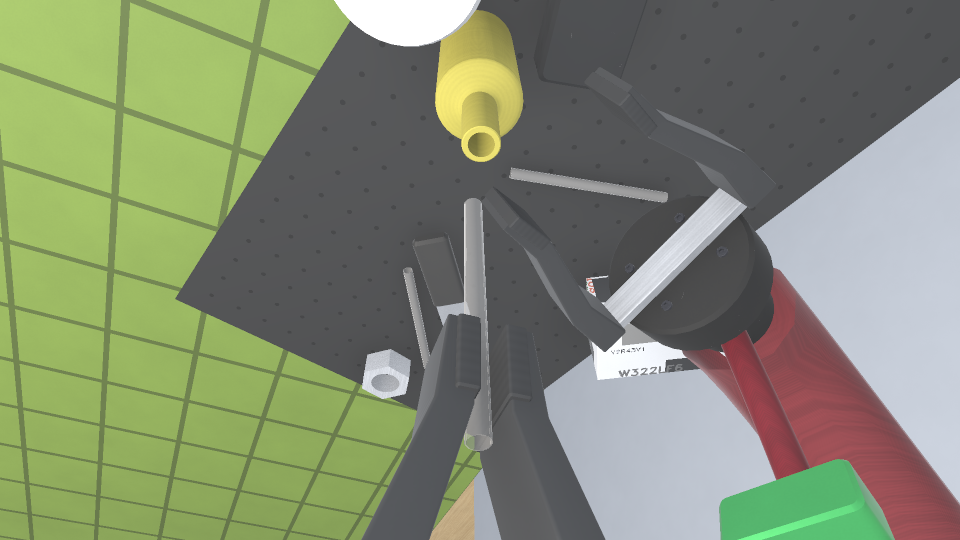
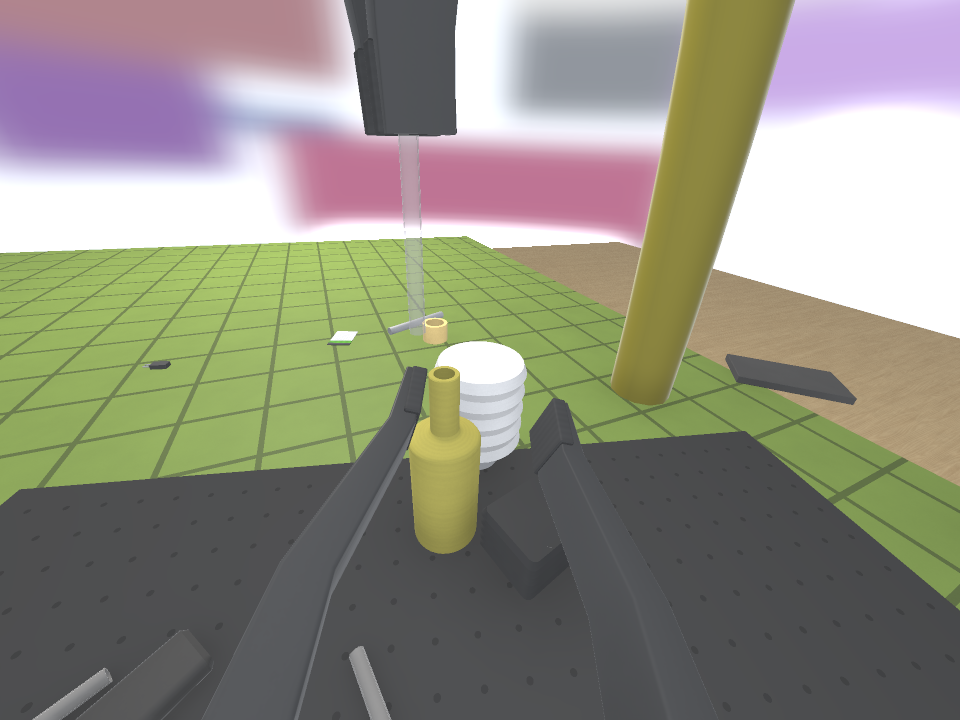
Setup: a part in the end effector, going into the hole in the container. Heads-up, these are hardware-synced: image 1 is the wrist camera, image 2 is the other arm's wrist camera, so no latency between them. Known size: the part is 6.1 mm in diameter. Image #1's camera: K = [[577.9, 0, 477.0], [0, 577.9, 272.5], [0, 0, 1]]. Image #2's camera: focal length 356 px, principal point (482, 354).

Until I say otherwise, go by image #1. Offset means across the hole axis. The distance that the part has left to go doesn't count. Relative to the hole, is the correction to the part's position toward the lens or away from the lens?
Toward the lens
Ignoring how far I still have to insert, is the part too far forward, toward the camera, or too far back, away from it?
It's too far back.
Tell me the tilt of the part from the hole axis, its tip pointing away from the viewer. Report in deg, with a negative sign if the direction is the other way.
0
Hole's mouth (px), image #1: (481, 144)
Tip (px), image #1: (472, 205)
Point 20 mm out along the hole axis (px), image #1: (482, 172)
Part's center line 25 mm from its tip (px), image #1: (474, 250)
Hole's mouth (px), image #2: (444, 373)
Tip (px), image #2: (417, 332)
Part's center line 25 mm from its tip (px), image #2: (414, 270)
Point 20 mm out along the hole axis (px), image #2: (443, 332)
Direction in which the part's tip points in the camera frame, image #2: [-0.04, 0.88, 0.48]
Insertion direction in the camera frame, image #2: [-0.04, 0.88, 0.48]
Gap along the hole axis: 22.6 mm
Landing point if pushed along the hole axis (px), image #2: (420, 379)
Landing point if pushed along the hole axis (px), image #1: (472, 172)
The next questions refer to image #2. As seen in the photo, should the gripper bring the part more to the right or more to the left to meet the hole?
It should bring it more to the right.
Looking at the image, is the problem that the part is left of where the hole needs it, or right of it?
It's left of it.
